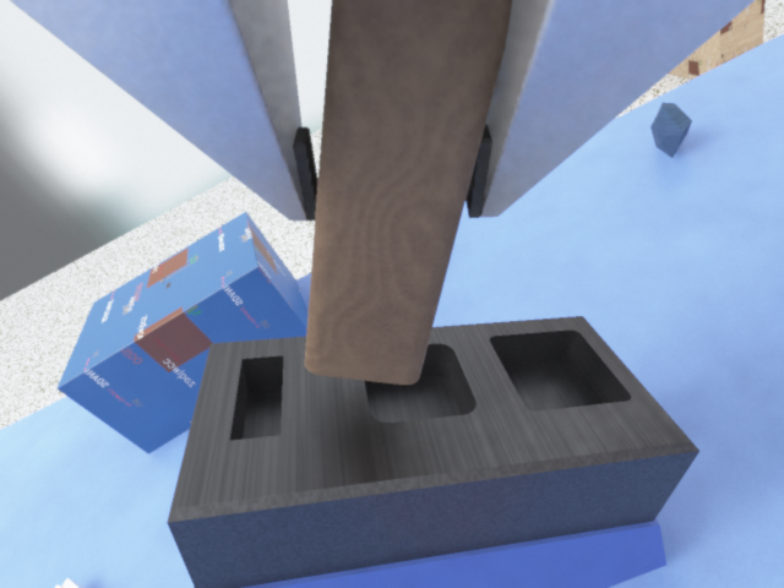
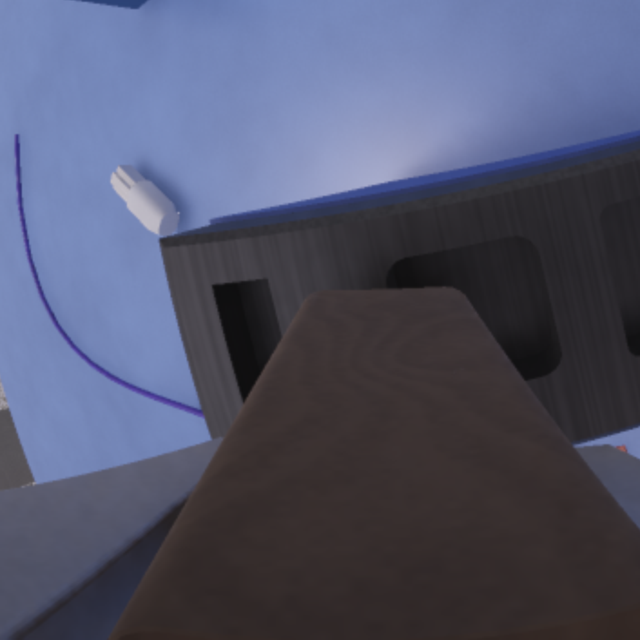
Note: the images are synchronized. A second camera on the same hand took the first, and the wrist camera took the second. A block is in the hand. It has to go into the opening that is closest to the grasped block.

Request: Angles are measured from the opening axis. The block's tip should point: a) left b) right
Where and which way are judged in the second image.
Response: b
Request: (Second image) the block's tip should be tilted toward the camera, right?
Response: yes
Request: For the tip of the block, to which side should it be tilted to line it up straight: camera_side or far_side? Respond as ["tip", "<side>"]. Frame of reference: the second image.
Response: ["tip", "camera_side"]
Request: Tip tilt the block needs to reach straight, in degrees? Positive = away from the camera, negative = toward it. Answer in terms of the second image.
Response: -2°
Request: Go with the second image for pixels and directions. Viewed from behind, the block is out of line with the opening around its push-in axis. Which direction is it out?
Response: Clockwise
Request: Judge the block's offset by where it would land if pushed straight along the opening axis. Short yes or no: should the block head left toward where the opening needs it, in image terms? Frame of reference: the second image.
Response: No
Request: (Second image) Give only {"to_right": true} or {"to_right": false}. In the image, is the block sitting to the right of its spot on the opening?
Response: {"to_right": false}
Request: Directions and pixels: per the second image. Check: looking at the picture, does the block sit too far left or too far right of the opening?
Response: Too far left
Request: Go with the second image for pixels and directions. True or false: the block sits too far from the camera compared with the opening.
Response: True
